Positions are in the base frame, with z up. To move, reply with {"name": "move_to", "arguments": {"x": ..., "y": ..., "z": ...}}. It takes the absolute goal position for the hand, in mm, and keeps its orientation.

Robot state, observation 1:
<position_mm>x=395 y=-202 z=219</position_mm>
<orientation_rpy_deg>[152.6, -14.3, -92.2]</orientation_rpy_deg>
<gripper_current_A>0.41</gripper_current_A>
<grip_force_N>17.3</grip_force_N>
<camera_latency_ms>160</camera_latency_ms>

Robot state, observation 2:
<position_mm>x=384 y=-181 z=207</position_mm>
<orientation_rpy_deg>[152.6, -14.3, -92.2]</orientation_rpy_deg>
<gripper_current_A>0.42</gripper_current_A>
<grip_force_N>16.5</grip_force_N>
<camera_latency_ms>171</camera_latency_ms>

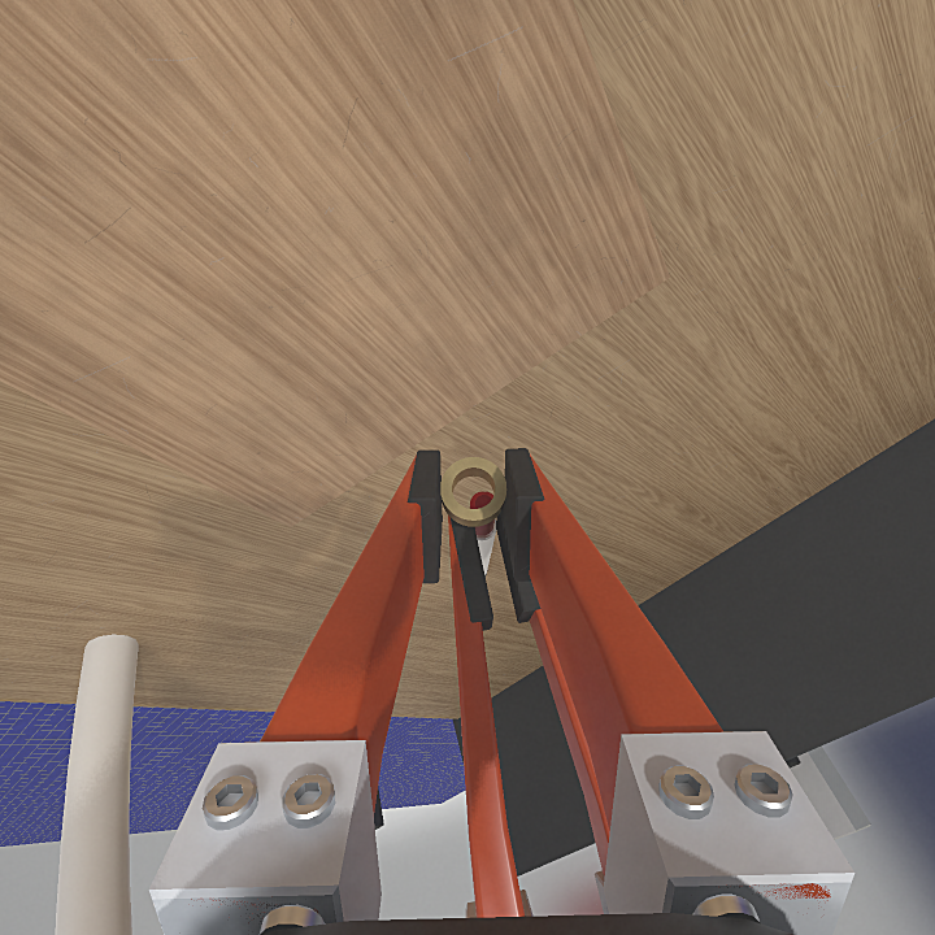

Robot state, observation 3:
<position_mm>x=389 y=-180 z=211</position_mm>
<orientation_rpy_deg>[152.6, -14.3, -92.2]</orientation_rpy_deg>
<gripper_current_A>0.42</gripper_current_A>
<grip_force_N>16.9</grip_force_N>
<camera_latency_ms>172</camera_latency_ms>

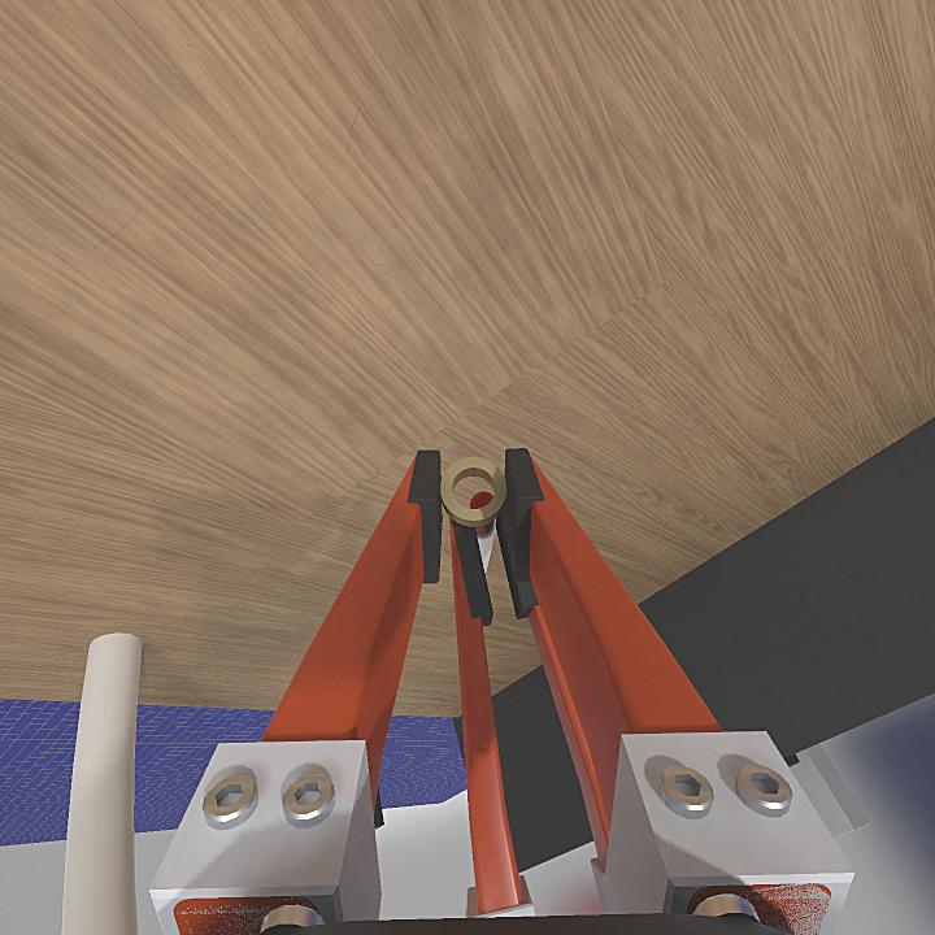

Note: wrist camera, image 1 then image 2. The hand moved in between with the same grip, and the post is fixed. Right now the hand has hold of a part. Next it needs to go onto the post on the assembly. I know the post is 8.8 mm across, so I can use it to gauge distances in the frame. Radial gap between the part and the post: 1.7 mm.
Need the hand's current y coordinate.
-180 mm

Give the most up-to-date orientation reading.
[152.6, -14.3, -92.2]

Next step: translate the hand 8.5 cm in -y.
{"name": "move_to", "arguments": {"x": 389, "y": -265, "z": 211}}
